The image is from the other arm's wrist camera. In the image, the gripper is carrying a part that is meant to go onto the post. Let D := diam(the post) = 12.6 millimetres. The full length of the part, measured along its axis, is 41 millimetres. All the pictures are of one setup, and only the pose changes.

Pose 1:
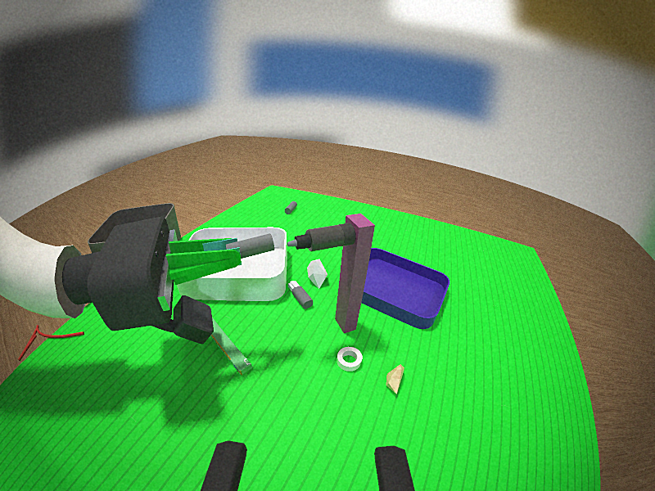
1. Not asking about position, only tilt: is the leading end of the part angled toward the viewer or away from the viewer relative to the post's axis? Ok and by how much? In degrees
Toward, 2.9°
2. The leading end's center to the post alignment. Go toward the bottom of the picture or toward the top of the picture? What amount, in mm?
Down, 4.6 mm
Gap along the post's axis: 9.7 mm

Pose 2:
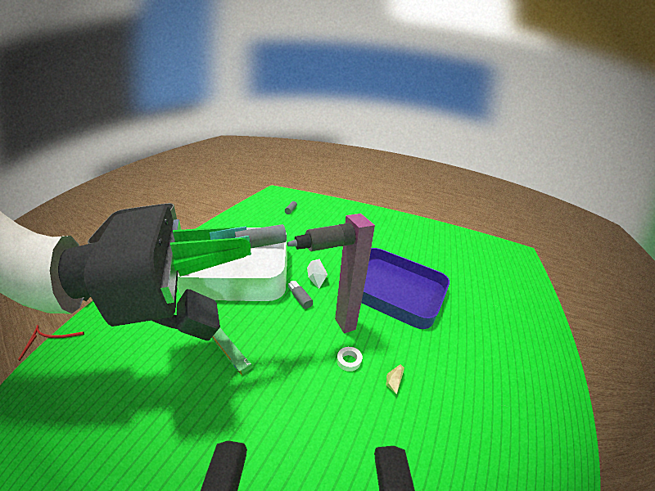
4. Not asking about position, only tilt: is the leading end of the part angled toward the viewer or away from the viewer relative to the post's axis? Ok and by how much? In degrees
0.0°
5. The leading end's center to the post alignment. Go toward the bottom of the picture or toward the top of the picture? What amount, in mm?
Down, 9.9 mm
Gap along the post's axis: 0.8 mm

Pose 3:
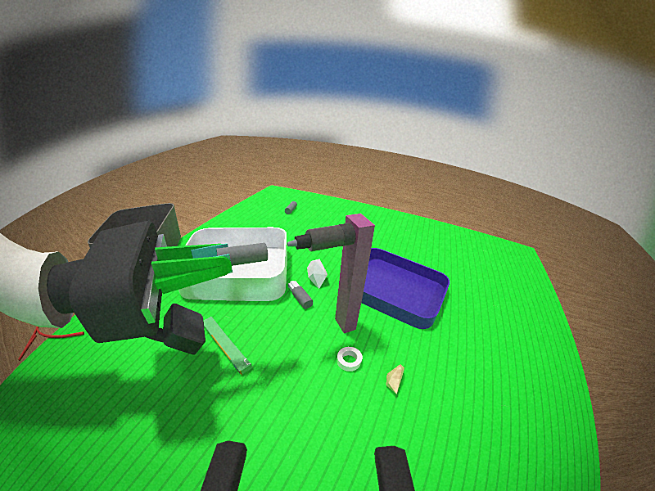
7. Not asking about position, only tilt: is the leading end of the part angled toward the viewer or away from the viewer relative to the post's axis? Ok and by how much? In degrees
Away, 4.5°
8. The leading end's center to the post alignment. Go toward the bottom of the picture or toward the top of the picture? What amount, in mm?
Up, 2.9 mm
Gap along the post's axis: 18.7 mm

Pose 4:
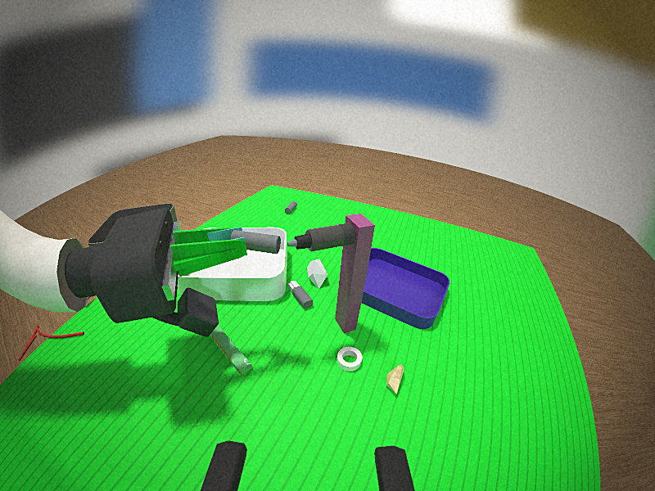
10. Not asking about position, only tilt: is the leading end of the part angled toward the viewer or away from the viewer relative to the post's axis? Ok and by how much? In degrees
Toward, 25.7°
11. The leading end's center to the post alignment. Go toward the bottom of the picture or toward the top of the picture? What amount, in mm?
Down, 0.9 mm
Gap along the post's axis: 7.7 mm
